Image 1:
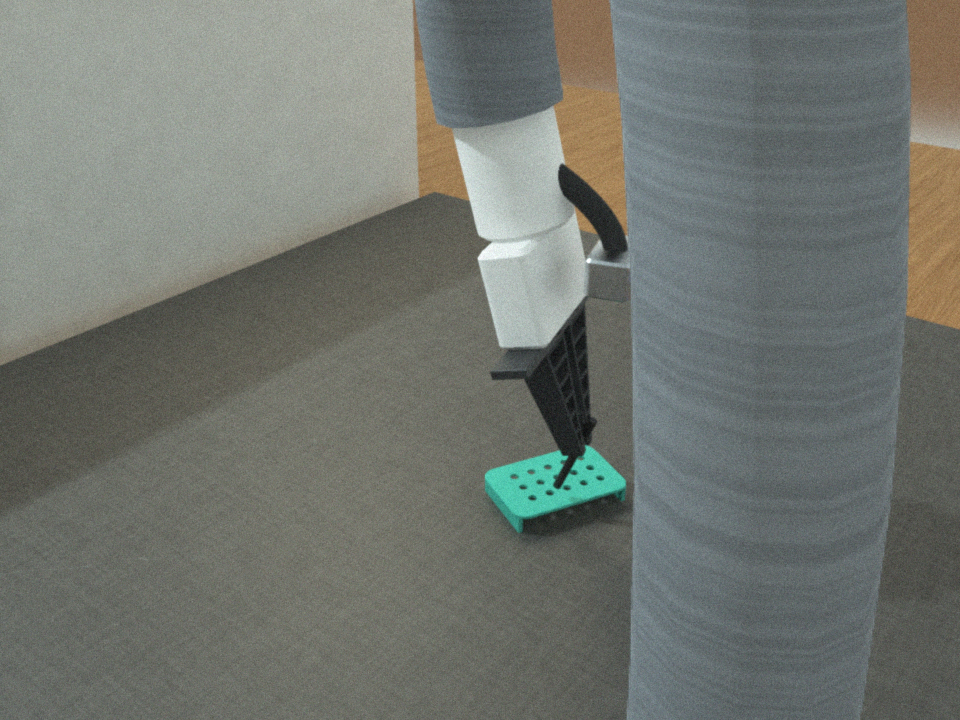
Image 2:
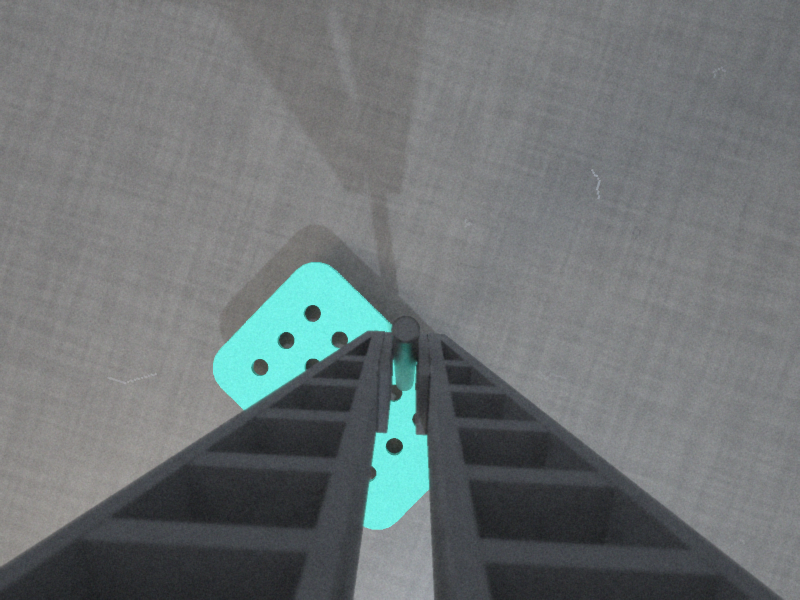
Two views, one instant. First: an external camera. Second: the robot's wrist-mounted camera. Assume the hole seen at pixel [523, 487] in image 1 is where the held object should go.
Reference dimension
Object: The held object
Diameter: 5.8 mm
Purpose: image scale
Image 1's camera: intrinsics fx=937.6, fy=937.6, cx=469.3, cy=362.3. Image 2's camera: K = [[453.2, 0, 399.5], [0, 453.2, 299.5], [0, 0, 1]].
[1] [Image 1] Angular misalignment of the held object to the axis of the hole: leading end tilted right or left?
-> Left

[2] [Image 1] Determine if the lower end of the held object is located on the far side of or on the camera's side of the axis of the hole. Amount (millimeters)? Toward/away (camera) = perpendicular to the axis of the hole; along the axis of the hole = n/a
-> Camera's side, 10.1 mm

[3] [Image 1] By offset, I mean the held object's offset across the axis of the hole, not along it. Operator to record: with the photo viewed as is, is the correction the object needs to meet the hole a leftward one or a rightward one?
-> Leftward

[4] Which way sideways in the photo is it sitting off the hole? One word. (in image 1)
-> right

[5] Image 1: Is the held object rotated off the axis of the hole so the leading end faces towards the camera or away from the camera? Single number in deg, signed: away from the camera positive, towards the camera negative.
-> 7

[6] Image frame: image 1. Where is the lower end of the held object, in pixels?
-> (556, 486)

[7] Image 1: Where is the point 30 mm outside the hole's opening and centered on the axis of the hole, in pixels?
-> (524, 450)

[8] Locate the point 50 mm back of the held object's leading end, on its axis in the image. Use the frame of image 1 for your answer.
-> (586, 432)

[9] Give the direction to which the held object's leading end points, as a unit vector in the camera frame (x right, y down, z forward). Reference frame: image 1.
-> [-0.32, 0.75, 0.58]

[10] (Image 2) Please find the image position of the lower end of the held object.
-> (404, 382)

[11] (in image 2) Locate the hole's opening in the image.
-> (394, 446)

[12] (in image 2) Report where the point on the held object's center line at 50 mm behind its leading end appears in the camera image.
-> (405, 343)

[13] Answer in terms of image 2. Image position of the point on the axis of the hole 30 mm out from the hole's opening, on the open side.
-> (390, 481)

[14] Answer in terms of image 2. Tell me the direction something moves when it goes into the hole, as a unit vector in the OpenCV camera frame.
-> [0.02, -0.01, 1.00]

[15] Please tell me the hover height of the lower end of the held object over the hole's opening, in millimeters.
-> 9.3 mm

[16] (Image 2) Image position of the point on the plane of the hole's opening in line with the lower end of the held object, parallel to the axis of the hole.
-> (404, 377)

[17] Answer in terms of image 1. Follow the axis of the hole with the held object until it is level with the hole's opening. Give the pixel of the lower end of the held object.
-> (556, 497)
